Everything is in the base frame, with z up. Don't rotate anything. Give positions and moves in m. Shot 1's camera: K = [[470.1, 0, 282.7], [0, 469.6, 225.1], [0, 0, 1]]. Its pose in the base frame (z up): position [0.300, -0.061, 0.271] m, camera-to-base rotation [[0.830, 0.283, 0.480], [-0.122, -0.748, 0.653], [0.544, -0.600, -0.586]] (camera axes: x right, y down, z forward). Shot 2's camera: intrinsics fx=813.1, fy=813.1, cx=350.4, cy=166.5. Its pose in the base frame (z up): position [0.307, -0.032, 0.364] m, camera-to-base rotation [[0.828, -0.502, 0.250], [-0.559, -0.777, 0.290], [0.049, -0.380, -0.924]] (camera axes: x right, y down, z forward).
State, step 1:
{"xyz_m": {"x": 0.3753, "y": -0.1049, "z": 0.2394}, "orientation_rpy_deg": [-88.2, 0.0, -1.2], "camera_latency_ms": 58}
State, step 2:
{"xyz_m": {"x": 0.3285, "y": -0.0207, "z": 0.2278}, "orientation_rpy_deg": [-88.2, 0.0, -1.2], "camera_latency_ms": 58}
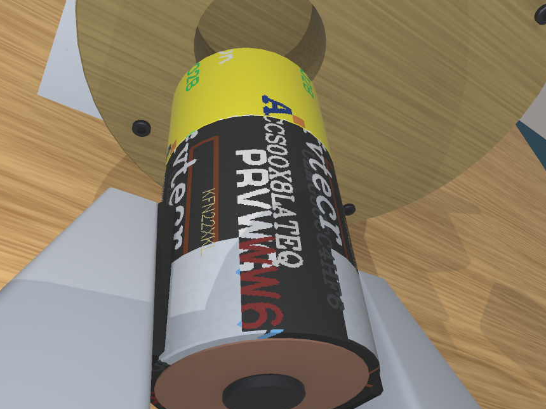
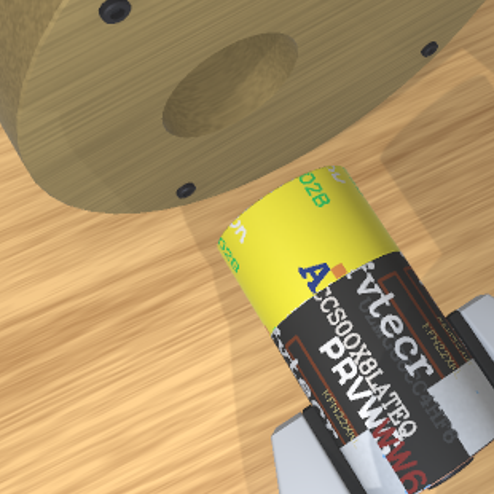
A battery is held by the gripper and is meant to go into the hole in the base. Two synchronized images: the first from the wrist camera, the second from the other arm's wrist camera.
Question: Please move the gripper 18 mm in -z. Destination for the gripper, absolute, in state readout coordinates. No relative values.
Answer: {"x": 0.3285, "y": -0.0207, "z": 0.2098}
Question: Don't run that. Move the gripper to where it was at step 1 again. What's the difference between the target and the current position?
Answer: {"x": 0.0468, "y": -0.0842, "z": 0.0116}
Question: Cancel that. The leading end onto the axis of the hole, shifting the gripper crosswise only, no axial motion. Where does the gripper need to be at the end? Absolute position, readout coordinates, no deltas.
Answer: {"x": 0.3331, "y": -0.0207, "z": 0.2295}
